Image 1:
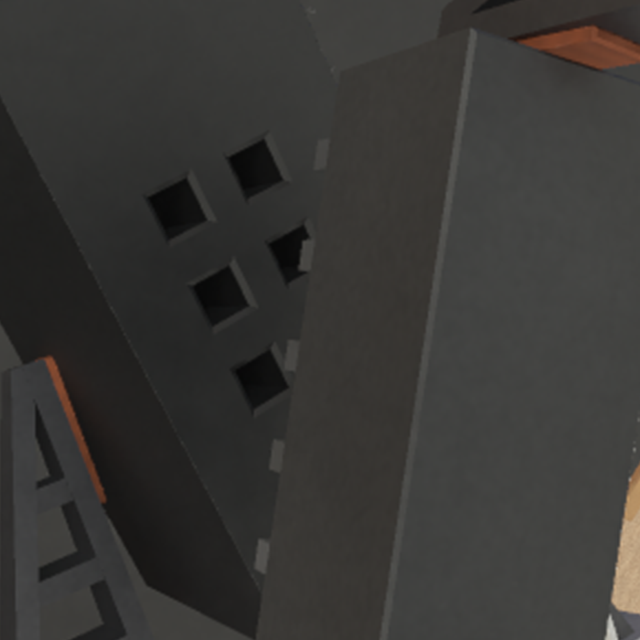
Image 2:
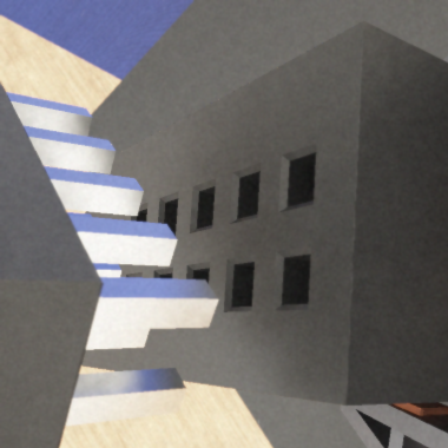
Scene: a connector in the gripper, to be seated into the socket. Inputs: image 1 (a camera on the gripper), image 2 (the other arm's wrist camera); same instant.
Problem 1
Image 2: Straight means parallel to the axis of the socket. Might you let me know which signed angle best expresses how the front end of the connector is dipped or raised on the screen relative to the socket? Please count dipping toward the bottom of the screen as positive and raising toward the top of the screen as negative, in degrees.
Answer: -4.0°

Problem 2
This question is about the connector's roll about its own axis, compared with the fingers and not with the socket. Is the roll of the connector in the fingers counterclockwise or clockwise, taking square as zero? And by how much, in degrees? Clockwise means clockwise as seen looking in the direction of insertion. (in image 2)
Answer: counterclockwise, 0.2°

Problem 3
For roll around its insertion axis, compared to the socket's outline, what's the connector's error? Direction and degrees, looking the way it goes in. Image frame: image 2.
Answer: Clockwise 36.4°

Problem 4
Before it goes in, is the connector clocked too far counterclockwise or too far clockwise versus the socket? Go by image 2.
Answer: clockwise

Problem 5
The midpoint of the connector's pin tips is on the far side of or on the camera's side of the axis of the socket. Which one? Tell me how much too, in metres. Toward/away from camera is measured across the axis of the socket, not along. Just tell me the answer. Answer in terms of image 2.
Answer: 0.000 m

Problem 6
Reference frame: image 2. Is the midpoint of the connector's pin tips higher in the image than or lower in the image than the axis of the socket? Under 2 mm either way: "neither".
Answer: neither

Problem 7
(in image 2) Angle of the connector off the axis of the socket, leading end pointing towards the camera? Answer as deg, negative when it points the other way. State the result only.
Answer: -1.0
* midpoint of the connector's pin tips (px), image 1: (343, 363)
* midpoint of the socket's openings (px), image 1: (301, 356)
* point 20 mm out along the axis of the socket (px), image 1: (430, 362)
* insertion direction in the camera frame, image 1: [-0.54, -0.03, 0.84]
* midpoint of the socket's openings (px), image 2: (199, 247)
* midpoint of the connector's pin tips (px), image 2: (125, 236)
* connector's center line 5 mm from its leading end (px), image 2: (64, 232)
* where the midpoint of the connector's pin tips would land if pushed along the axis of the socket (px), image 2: (201, 248)
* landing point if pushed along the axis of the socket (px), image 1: (301, 361)
